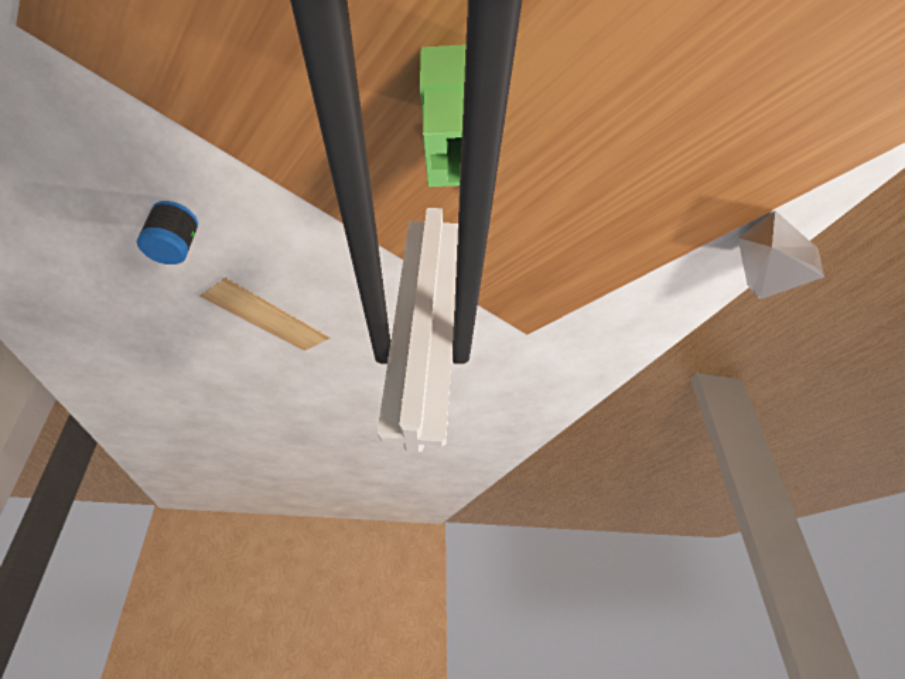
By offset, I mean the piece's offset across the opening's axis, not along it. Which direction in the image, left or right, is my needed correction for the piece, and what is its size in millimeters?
Right, 10 mm
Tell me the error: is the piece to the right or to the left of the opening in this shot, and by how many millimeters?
To the left, 10 millimeters
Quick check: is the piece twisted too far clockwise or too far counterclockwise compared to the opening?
clockwise
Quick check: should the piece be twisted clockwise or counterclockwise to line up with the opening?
counterclockwise
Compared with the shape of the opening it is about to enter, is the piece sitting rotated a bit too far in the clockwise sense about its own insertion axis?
Yes
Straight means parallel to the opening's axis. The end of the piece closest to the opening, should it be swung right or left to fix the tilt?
It should be swung left.
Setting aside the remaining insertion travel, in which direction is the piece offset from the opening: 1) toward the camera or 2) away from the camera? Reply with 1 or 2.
2
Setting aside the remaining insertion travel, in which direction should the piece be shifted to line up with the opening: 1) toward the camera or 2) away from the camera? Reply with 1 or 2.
1
